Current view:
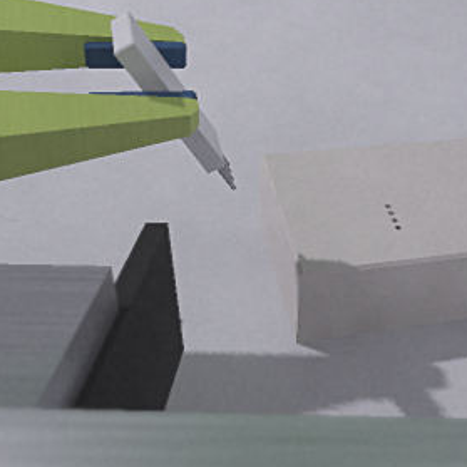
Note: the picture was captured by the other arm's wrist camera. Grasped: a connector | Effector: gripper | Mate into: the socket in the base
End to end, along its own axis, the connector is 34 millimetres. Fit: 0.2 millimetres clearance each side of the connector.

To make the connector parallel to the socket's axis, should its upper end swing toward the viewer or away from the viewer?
Away

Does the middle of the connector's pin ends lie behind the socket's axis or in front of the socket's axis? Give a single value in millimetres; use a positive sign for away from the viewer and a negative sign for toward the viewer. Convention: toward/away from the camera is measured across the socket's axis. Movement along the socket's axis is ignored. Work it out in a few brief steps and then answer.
Lower end at (230, 176), socket at (393, 216)
Gap along the axis ≈ 17.1 mm
Pushed straight in, it lands at (232, 244)
Its miss has a component of 40.2 px toward the viewer
Scale that way ≈ 2.96 px/mm
Offset = 40.2 / 2.96 = 13.6 mm
Answer: -13.6

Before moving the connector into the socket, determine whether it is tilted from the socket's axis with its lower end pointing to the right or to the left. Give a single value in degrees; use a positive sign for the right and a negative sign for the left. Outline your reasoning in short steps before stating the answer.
Lower end at (230, 176)
30 mm back along its center line: (136, 51)
If it were straight, that would be at (227, 24)
The difference has a component of 87.5 px to the left
At about 6.23 px/mm, that's 87.5 / 6.23 = 14.0 mm
Its upper end leans asin(14.0 / 30) = 28° that way, so its lower end points to the right
Answer: 28
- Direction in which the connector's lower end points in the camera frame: [0.40, 0.56, 0.73]
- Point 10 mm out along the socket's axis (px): (399, 179)
